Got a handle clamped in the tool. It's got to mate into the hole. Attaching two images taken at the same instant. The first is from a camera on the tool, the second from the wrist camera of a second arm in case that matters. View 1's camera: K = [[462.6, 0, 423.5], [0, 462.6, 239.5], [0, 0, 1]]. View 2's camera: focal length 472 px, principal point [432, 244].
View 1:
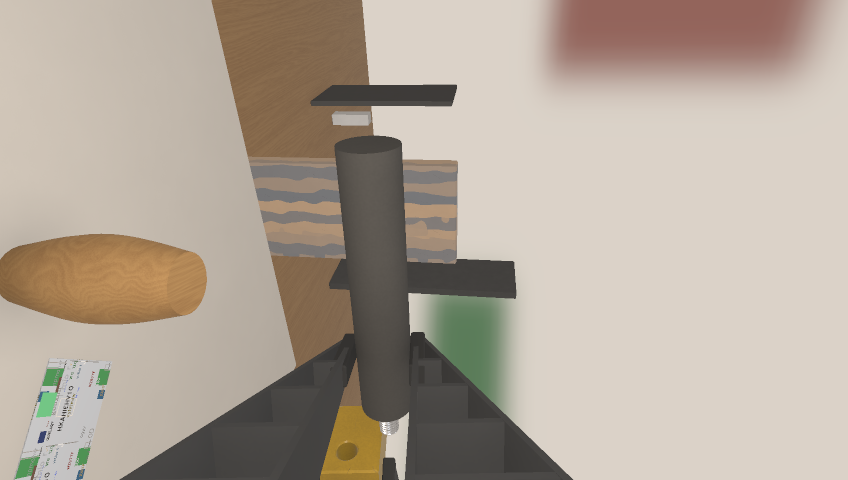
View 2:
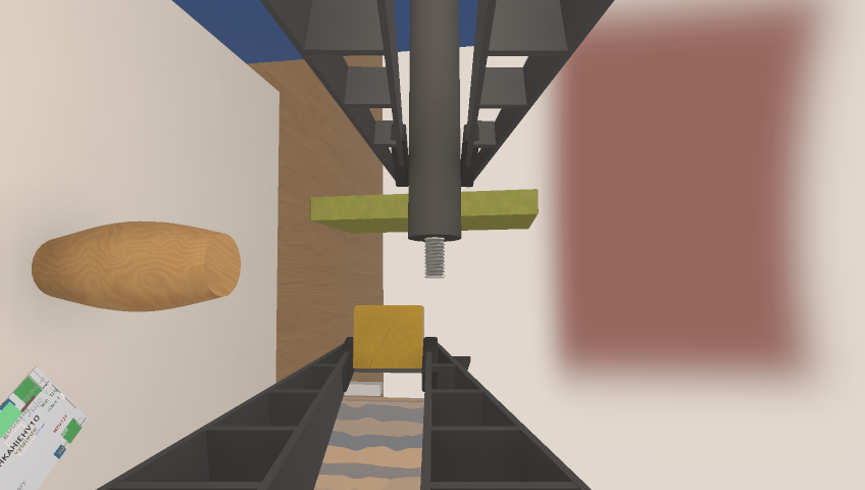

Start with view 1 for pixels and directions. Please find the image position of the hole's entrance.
[346, 450]
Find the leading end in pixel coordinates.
[389, 428]
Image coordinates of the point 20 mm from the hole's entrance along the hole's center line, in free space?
[342, 416]
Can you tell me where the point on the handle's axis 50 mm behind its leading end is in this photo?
[382, 330]
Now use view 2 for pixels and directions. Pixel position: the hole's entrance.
[385, 305]
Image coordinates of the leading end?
[434, 277]
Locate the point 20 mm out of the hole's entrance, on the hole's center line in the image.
[385, 251]
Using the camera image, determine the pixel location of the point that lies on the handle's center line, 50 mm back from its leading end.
[434, 149]
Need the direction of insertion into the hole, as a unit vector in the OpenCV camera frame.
[0.00, 0.99, -0.13]
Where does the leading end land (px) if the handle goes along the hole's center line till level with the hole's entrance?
[434, 305]
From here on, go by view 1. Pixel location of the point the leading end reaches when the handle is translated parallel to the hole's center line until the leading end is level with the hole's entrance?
[390, 445]
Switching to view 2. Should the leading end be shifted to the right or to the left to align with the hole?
Left
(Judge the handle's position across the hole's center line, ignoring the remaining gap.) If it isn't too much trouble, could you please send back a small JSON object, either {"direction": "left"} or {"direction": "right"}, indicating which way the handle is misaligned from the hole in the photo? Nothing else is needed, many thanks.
{"direction": "right"}
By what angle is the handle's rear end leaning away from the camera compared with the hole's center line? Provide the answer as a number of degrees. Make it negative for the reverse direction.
0
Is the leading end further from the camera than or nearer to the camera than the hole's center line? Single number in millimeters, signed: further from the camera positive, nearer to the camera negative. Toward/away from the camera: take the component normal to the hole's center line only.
+1.3
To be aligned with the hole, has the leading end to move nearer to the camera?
Yes
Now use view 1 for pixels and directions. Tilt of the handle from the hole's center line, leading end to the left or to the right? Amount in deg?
0°
